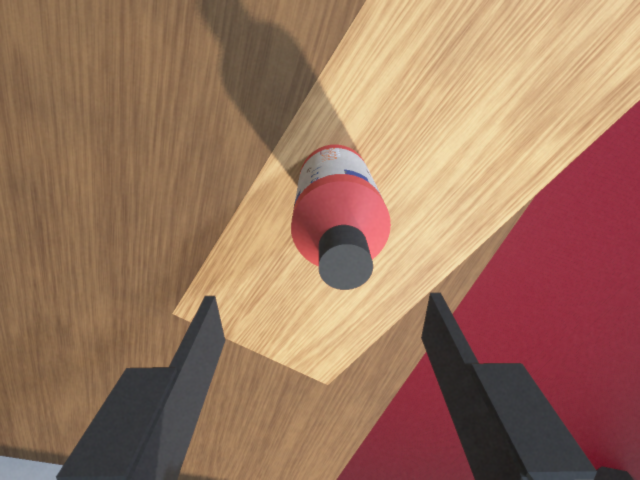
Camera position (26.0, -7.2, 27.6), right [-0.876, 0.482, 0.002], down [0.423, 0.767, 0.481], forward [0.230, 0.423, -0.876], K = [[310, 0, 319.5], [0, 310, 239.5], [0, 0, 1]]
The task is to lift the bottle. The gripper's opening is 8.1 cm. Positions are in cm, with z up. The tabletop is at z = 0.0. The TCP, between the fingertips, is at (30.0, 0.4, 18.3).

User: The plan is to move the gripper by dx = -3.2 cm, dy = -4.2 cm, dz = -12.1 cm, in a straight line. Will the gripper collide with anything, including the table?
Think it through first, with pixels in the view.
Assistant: Path of the gripper's tip: (322, 316) to (333, 129)
Height above the table: 18.3 cm to 6.2 cm
Nothing is in the way.
Answer: No

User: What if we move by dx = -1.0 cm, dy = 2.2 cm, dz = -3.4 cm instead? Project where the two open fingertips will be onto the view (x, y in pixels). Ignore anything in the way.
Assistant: (281, 293) and (438, 291)

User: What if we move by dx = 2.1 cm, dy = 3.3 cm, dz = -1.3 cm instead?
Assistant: (236, 357) and (399, 355)
